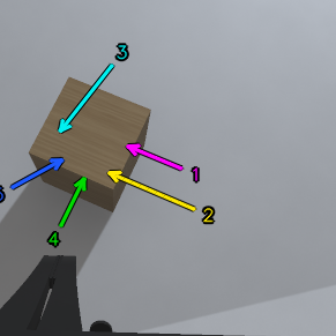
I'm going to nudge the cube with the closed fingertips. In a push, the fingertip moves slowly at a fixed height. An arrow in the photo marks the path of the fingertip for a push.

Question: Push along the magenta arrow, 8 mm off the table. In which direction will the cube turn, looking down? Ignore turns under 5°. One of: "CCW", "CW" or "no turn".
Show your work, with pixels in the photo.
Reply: The push goes from (180, 168) to (128, 146).
In the photo, it goes mostly left.
The center of mass is at (92, 148). Projected to the push's height, it's at (93, 158).
The push's line passes above the center of mass.
Pushing left, above the center of mass, turns it counterclockwise.
Answer: CCW
